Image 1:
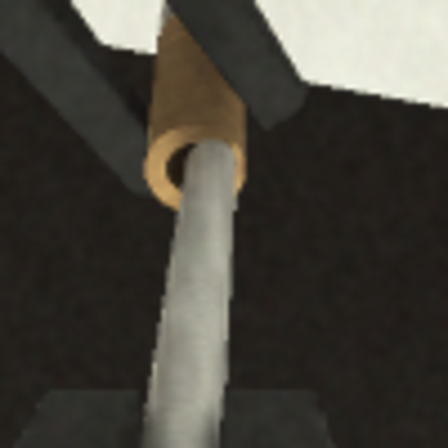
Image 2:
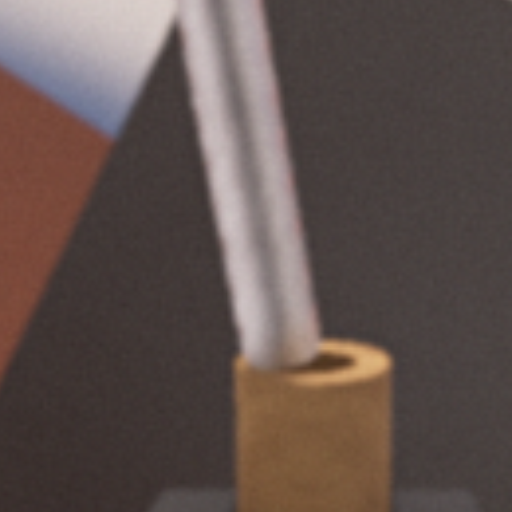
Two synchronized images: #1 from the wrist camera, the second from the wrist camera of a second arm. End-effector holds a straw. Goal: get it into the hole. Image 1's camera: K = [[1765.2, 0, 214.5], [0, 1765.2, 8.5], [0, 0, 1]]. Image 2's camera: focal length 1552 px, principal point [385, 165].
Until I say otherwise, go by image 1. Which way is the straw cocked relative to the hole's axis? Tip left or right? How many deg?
right, 1 deg
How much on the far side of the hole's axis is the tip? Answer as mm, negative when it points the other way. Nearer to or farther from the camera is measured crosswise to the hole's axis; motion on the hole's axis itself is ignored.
-1
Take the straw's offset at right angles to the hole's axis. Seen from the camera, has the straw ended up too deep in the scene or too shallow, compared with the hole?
Too shallow
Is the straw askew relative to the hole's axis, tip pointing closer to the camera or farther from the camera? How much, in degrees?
farther, 16 deg
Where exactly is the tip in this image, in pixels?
[211, 164]
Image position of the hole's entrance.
[195, 169]
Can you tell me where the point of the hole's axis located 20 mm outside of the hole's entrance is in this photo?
[190, 269]
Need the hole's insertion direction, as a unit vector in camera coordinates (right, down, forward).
[0.01, -0.42, 0.91]
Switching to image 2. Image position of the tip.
[282, 350]
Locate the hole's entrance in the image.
[312, 362]
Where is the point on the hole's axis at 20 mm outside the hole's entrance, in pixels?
[311, 90]
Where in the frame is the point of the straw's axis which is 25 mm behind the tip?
[222, 25]
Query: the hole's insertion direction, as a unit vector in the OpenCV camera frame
[0.00, 0.99, 0.14]
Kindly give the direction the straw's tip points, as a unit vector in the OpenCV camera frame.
[0.14, 0.92, 0.36]
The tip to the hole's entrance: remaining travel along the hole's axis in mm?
1 mm
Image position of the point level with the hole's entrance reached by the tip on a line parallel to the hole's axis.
[282, 362]
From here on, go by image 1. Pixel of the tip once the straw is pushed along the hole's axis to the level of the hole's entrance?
[211, 160]
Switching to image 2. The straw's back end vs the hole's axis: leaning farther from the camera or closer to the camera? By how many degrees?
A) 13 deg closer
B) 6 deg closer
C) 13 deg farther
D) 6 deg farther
A
